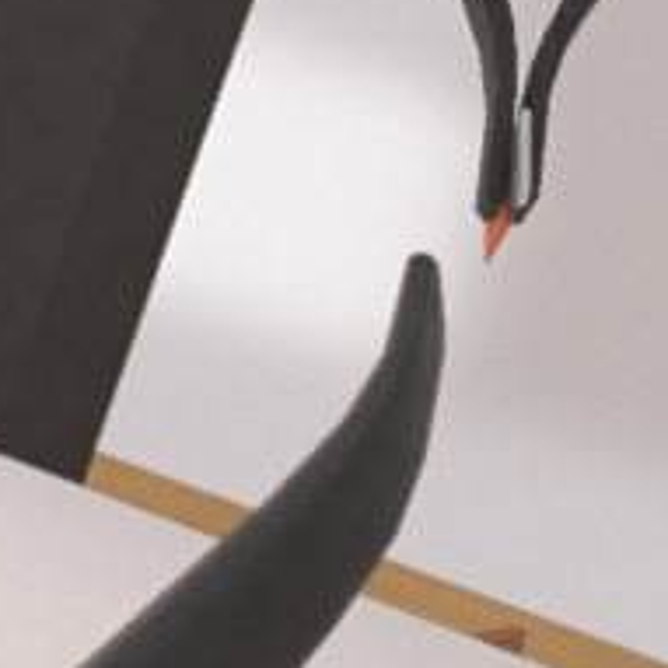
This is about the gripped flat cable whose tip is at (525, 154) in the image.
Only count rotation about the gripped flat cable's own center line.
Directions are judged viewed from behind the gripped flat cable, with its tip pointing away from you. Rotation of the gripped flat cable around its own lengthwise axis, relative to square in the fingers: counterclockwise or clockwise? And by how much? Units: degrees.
Clockwise, 5.4°
